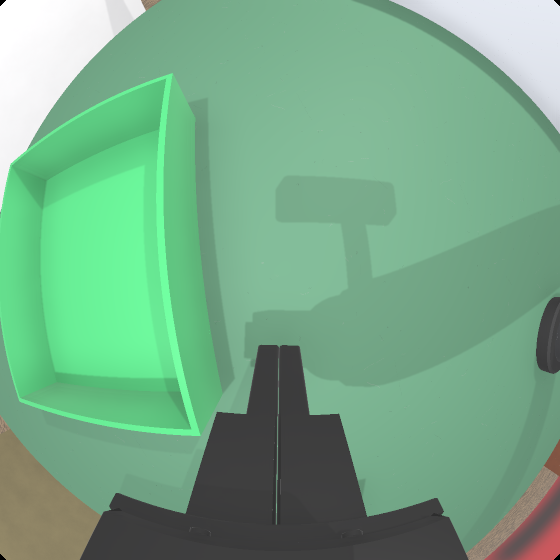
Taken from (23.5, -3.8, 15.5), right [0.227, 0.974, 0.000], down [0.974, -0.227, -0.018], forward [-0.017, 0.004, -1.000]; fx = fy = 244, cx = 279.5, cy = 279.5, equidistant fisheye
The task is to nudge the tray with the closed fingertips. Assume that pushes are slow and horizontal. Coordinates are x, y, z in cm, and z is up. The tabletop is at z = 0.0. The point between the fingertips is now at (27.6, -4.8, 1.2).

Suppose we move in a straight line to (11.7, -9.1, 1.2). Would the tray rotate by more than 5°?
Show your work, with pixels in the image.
The push goes from (278, 353) to (172, 141).
In the image, it goes mostly up.
The center of mass is at (84, 261).
The push's line passes right of the center of mass.
Pushing up, right of the center of mass, turns it counterclockwise.
Answer: Yes.

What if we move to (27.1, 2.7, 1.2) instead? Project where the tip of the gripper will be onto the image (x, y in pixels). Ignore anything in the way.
(392, 315)

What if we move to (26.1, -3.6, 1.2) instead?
(293, 325)

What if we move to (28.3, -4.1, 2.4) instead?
(294, 368)

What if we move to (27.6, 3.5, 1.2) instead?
(403, 319)

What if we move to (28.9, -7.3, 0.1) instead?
(246, 374)

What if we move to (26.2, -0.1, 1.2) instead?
(350, 313)

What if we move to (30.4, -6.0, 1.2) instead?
(270, 397)
